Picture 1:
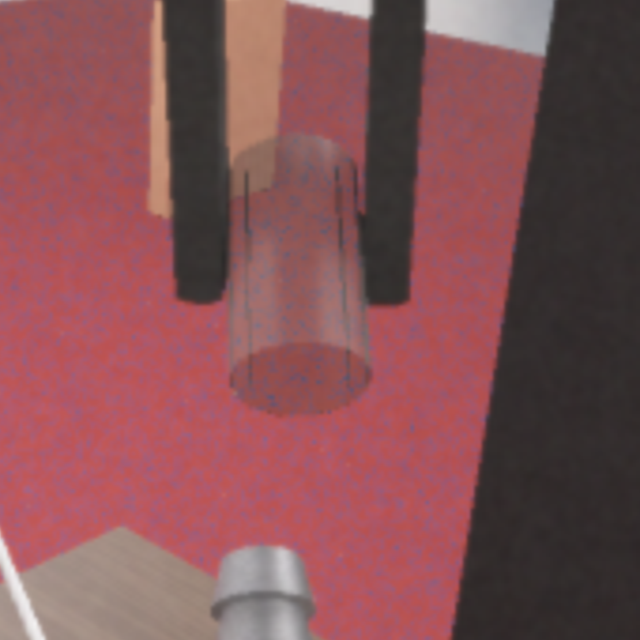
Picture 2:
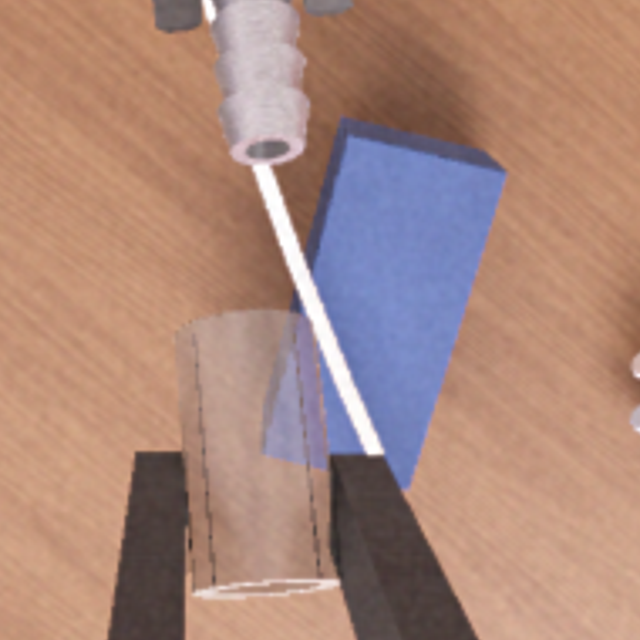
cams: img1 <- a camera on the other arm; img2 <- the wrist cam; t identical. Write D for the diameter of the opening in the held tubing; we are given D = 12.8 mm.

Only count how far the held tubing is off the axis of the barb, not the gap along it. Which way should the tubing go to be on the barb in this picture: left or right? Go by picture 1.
left
